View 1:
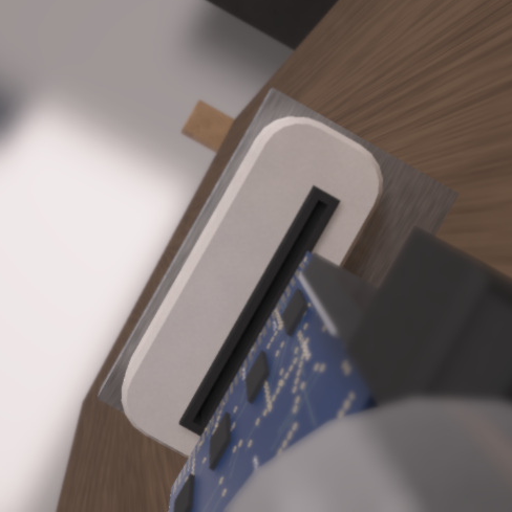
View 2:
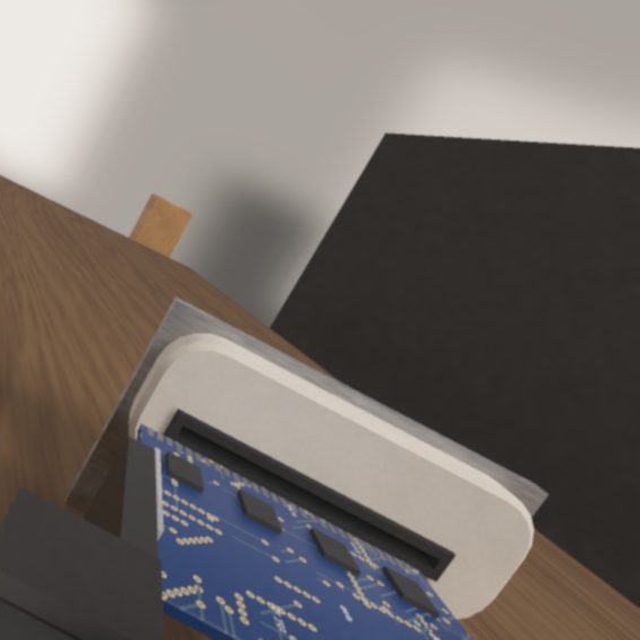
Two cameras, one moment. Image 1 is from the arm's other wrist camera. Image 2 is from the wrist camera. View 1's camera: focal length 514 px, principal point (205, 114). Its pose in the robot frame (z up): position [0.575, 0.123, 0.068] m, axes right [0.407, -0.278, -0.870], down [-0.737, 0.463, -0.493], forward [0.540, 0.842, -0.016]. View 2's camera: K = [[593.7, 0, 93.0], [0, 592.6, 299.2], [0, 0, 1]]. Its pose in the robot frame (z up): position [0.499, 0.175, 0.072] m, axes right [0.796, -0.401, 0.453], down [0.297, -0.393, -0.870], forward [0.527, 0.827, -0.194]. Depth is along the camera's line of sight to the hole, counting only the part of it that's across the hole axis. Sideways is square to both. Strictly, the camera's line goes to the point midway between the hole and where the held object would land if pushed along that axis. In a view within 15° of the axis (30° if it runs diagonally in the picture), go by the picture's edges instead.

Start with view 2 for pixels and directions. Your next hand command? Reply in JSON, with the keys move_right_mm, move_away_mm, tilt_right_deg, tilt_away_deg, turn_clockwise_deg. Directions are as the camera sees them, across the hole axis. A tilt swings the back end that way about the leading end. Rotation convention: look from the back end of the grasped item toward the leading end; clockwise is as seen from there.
{"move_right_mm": 5.7, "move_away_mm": 8.0, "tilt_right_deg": -1, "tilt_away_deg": 2, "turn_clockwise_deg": 0}
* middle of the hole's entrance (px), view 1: (260, 313)
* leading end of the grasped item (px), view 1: (242, 371)
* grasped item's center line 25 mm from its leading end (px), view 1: (249, 447)
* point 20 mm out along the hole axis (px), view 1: (272, 353)
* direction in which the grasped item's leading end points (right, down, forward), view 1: [0.03, -0.01, 1.00]
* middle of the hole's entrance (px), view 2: (308, 497)
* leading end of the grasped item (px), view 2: (276, 499)
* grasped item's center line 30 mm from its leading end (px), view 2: (322, 598)
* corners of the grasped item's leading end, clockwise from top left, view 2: (145, 425), (414, 567), (409, 574), (141, 432)
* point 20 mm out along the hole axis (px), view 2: (338, 554)
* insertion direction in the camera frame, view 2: [0.09, -0.17, 0.98]
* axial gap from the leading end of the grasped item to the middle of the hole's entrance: 10 mm
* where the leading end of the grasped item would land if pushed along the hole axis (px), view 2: (266, 475)
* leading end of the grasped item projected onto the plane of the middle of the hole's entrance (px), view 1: (238, 349)
